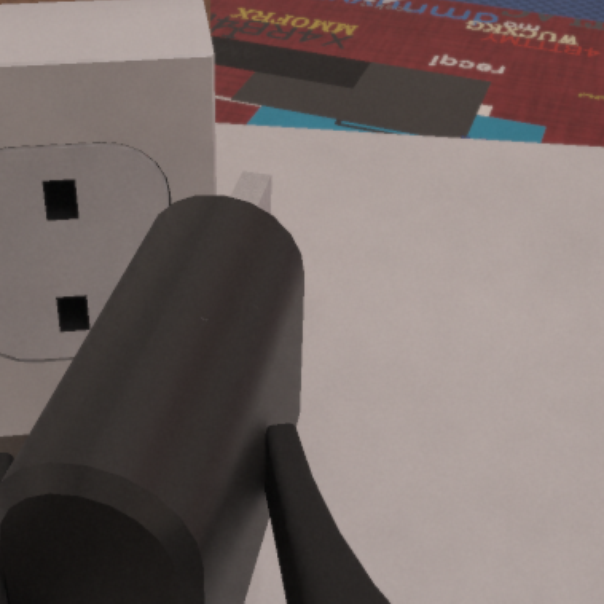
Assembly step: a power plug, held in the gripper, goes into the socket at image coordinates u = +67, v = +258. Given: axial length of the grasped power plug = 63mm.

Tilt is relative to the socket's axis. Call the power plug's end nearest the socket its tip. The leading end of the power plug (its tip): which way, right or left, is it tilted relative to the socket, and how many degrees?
Right, 21°
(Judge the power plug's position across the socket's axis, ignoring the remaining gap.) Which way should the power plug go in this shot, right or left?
It should go left.
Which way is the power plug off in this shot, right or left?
It's off to the right.
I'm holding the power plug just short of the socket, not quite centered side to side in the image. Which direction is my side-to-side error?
Rightward.
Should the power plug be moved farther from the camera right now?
Yes
